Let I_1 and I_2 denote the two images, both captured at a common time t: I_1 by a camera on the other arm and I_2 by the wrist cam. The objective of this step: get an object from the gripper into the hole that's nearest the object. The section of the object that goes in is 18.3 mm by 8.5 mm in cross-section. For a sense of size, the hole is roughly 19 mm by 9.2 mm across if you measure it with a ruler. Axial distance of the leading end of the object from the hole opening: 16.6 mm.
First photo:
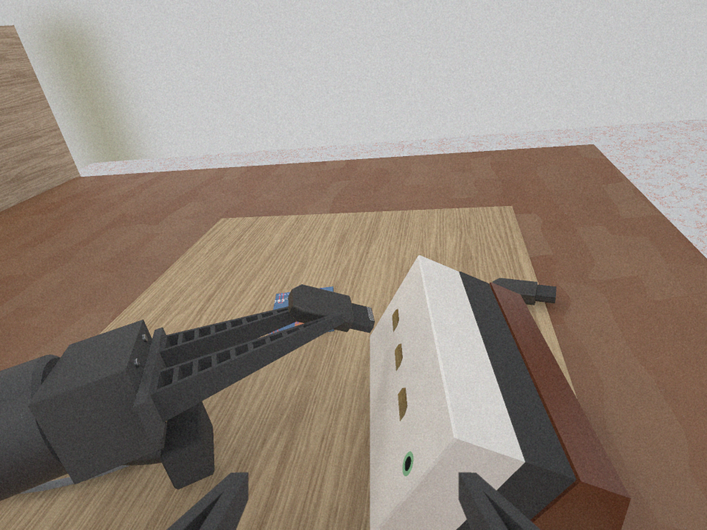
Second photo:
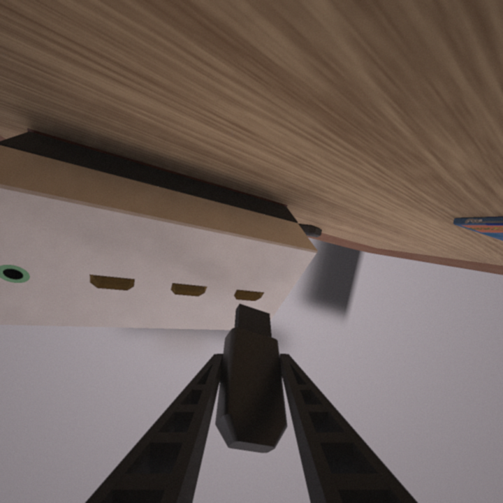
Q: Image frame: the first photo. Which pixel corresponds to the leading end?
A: (370, 318)
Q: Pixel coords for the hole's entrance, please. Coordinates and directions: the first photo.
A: (395, 319)
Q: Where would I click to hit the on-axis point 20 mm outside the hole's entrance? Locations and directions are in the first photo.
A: (368, 308)
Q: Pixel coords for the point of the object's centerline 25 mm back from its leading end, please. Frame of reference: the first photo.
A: (336, 311)
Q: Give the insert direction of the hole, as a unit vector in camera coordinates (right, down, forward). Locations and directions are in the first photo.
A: [0.91, 0.37, 0.18]
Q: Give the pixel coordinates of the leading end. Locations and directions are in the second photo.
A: (251, 312)
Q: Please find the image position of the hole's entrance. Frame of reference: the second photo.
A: (248, 295)
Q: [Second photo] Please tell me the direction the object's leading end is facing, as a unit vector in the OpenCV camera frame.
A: [0.00, -0.56, 0.83]
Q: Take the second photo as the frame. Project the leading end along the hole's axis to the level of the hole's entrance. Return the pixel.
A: (245, 290)
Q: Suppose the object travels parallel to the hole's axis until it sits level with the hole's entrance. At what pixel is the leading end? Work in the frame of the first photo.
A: (392, 327)
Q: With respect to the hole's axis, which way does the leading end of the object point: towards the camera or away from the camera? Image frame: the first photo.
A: Away
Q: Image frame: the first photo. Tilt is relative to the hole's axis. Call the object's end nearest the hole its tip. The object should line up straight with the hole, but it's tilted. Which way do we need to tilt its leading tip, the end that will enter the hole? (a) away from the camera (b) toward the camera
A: b
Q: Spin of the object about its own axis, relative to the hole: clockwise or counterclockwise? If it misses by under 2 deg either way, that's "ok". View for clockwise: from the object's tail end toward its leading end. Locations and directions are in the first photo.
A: Clockwise
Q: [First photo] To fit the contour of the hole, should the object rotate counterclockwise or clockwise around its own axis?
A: Counterclockwise
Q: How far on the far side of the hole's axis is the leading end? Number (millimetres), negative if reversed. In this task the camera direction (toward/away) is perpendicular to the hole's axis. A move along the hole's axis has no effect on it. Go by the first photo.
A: -0.5
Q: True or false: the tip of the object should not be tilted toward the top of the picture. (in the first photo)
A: True
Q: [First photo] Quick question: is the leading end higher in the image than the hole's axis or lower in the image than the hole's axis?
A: Lower
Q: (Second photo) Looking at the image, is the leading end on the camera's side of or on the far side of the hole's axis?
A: Camera's side
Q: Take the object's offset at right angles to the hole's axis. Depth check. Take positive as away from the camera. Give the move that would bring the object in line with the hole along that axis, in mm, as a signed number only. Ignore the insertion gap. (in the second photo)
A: +5.9
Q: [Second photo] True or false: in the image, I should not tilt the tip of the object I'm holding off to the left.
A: False
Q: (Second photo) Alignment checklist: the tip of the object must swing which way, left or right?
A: left
